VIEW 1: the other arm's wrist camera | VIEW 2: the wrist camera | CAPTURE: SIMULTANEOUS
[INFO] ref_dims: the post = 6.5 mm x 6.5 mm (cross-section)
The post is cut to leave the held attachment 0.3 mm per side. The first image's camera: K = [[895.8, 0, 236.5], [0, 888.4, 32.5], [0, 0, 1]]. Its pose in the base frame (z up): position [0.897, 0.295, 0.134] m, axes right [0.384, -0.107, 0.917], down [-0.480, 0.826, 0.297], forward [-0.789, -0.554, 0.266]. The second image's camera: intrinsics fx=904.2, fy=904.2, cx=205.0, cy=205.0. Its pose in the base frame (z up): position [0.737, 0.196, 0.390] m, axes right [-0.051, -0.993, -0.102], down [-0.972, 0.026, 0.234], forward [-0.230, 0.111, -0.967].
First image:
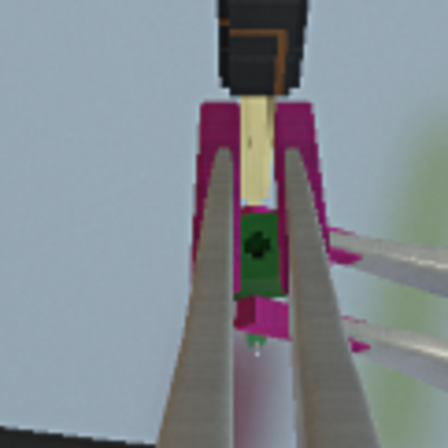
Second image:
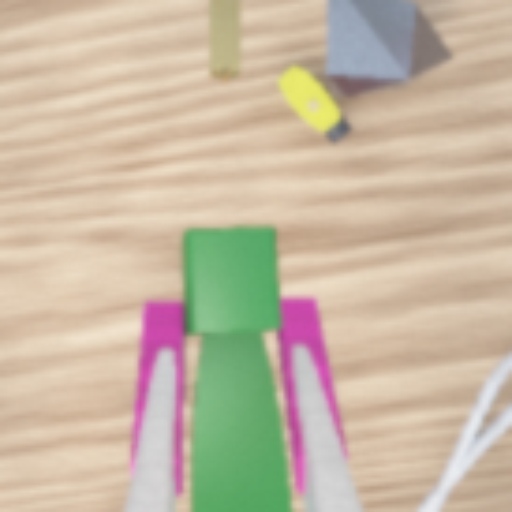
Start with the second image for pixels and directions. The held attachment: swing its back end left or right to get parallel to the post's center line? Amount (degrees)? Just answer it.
left, 2°

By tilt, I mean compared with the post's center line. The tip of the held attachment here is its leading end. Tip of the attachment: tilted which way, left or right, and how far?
2° to the left

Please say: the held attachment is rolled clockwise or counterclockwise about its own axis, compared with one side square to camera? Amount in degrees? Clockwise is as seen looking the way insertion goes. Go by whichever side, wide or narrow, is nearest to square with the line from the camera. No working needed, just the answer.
clockwise, 6°

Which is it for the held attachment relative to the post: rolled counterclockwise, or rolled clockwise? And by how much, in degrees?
clockwise, 5°
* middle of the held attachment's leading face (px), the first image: [257, 245]
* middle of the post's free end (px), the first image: [254, 193]
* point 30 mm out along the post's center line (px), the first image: [252, 241]
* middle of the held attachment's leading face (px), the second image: [226, 233]
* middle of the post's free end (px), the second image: [225, 78]
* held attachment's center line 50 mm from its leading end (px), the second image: [240, 493]
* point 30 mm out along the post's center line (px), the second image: [227, 222]
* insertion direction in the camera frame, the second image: [-0.01, -0.99, 0.16]
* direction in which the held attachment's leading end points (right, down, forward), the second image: [-0.05, -0.98, 0.17]
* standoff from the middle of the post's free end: 32.3 mm
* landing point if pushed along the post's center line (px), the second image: [224, 76]
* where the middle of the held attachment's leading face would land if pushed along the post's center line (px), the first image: [259, 194]

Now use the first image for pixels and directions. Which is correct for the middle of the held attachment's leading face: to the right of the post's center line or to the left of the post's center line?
right

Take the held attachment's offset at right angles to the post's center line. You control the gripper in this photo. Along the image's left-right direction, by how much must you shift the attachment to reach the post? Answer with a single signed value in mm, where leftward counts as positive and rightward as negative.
+1.3 mm
